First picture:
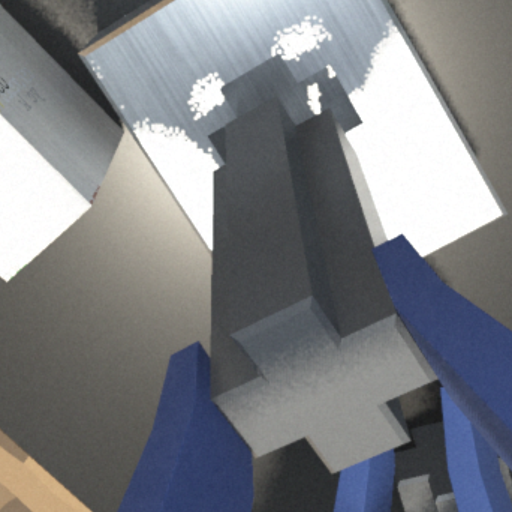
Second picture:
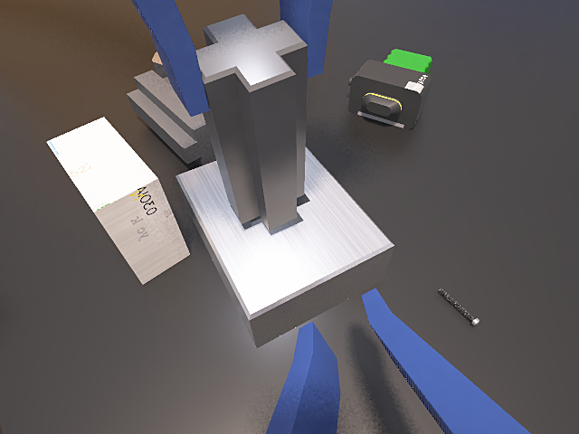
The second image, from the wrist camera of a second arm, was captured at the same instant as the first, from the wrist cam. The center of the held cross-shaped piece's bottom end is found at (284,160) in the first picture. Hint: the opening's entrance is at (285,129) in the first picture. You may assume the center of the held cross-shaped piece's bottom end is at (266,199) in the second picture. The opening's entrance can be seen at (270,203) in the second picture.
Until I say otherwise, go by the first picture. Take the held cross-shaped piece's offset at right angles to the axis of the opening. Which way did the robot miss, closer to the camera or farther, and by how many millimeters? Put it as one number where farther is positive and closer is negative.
+5.6 mm

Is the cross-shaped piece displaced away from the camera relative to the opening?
Yes

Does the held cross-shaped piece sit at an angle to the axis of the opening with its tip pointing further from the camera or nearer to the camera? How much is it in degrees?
nearer, 8°

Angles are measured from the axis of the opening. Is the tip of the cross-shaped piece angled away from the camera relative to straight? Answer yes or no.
no

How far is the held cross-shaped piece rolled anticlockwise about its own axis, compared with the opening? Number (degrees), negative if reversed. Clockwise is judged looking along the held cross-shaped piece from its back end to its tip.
0

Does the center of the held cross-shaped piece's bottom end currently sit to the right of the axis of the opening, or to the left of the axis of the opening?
left

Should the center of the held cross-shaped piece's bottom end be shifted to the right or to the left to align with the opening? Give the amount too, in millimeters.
right, 2.1 mm
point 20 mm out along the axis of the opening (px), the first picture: (290,151)
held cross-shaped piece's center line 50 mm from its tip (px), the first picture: (301,264)
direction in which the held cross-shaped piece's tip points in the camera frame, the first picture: [0.04, -0.38, 0.92]
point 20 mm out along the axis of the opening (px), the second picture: (267,177)
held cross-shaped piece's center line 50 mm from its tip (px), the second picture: (257,132)
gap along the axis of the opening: 10.0 mm
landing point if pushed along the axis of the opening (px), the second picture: (268,211)
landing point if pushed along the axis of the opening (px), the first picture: (281,149)

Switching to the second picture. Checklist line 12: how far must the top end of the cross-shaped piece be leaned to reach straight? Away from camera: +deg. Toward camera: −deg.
8°

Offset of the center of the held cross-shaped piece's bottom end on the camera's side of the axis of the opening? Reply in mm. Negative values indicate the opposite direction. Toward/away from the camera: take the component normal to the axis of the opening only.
5.7
